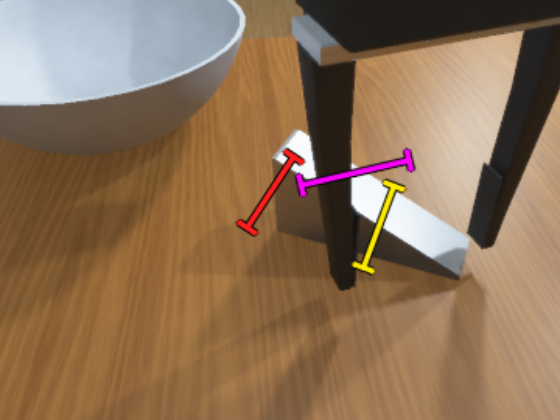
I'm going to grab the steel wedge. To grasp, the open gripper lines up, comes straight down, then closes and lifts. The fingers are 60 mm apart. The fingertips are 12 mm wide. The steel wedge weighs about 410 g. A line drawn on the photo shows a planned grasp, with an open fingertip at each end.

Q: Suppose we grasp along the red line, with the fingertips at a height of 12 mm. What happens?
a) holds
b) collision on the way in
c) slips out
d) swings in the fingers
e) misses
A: e
